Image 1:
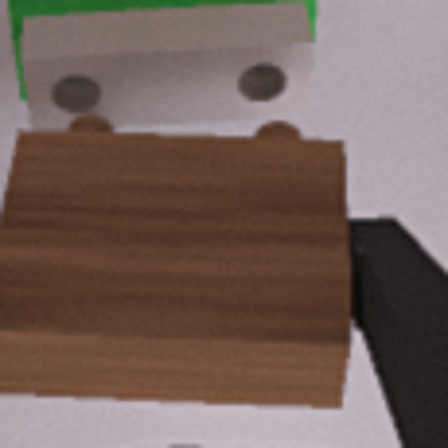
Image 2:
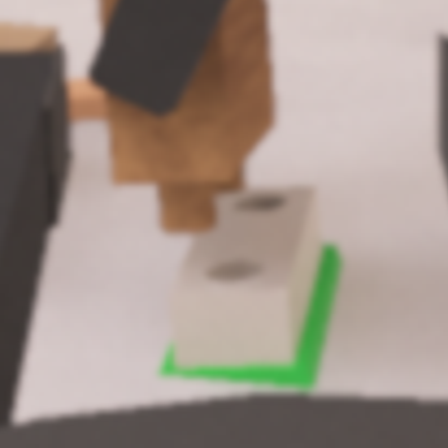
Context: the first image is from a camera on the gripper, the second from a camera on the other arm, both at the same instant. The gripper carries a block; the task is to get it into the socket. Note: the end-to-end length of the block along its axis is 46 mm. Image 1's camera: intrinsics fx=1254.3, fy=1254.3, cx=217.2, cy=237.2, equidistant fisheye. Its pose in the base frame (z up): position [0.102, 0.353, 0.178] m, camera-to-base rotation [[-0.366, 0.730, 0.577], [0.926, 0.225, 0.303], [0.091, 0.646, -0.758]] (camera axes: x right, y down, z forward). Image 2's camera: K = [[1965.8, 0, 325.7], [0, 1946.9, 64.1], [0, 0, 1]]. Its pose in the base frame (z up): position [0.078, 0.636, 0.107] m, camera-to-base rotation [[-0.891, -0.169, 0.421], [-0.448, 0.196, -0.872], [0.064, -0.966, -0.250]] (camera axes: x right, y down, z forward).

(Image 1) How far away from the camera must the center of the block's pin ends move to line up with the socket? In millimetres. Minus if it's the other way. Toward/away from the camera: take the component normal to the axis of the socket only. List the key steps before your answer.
Image 1: leading end at (184,132), socket at (169,88)
Image 2: leading end at (206,209), socket at (247,235)
Let g be the gap along the axis, d the offset away from image 1's camera, and s the offset to the right in image 1
s ≈ 1.7 mm
In image 1 it looks 7.3 mm out along the axis: 0.67 g + 0.74 d = 7.3
In image 2 it looks 4.3 mm out along the axis: 0.95 g + 0.03 d - 0.32 s = 4.3
Solving: g = 4.9 mm, d = 5.4 mm
Answer: -5.4

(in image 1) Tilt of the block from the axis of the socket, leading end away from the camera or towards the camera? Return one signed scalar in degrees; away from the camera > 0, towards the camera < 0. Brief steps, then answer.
Leading end at (184,132)
30 mm back along its center line: (172,278)
If it were straight, that would be at (200,278)
The difference has a component of 1.2 px towards the camera
At about 4.43 px/mm, that's 1.2 / 4.43 = 0.3 mm
Its tail end leans asin(0.3 / 30) = 1° that way, so its leading end points away from the camera
Answer: 1

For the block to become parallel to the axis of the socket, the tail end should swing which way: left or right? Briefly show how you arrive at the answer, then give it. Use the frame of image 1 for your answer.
Leading end at (184,132)
30 mm back along its center line: (172,278)
If it were straight, that would be at (200,278)
The difference has a component of 28.1 px left
At about 7.0 px/mm, that's 28.1 / 7.0 = 4.0 mm
Its tail end leans asin(4.0 / 30) = 8° that way, so its leading end points right
Answer: right

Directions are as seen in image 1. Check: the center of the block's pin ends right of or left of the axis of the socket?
right
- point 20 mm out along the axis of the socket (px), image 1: (178,178)
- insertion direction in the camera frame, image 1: [-0.09, -0.75, 0.66]
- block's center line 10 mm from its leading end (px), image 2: (200,140)
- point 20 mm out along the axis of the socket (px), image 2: (234,102)
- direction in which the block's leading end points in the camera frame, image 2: [0.07, 0.99, 0.11]
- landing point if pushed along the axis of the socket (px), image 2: (209,242)
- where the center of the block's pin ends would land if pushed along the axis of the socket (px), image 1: (182,112)
